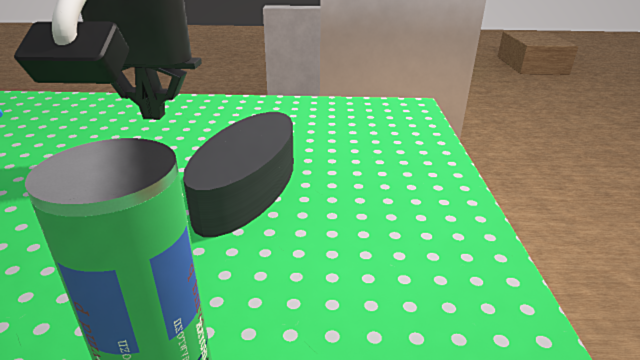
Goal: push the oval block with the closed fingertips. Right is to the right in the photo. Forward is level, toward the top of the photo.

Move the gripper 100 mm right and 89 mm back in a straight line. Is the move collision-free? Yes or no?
Yes
